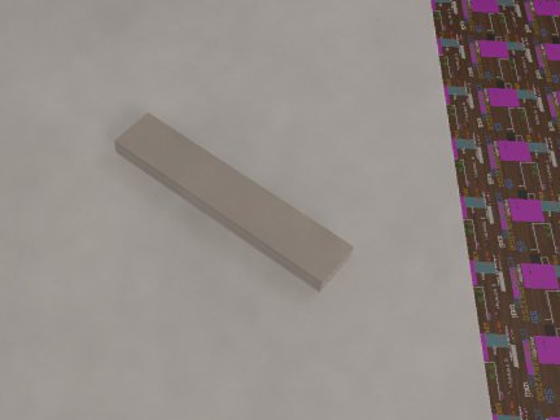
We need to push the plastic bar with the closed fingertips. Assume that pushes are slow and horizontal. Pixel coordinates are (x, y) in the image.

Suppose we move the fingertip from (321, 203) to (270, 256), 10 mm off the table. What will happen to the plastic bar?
It slides, and turns clockwise by about 25° (seen from above).
